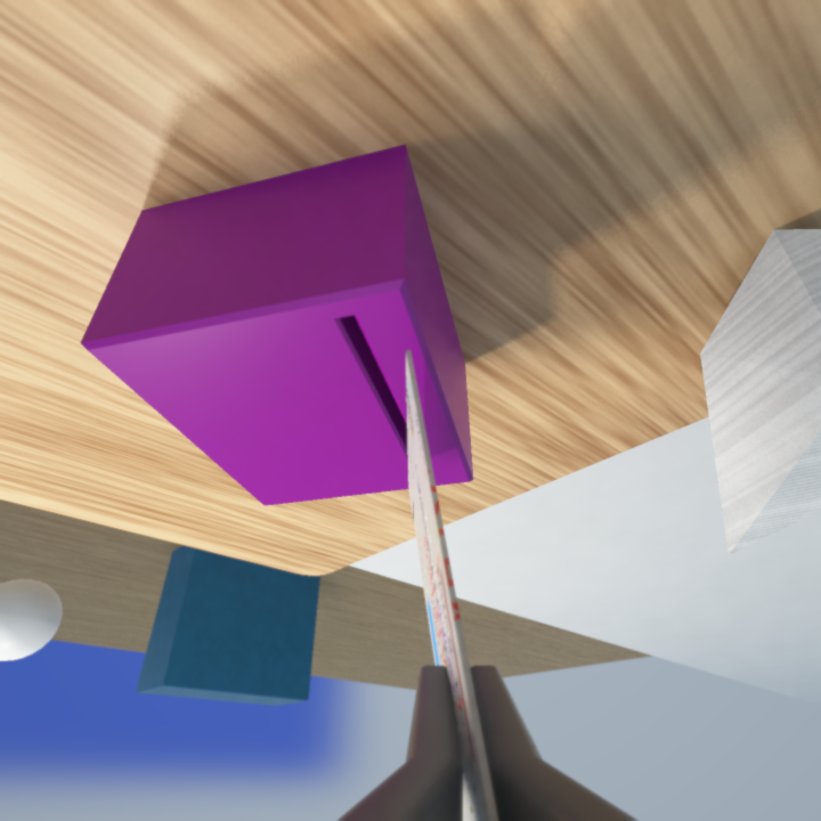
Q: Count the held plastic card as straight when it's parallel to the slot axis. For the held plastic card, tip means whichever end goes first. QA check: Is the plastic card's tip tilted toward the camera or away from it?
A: The tip is tilted 2° away from the camera.
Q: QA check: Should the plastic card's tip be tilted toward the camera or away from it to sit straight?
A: The tip should be tilted 2° toward the camera.
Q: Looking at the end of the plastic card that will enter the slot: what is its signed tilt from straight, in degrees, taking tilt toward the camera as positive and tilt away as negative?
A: -2°
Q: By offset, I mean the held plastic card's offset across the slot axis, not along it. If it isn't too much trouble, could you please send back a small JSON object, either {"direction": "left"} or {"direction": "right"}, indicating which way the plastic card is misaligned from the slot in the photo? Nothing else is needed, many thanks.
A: {"direction": "right"}
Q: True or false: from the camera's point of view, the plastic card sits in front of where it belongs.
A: False
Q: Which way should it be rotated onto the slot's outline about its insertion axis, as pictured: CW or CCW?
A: CCW
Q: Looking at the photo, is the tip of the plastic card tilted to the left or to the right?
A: To the left.
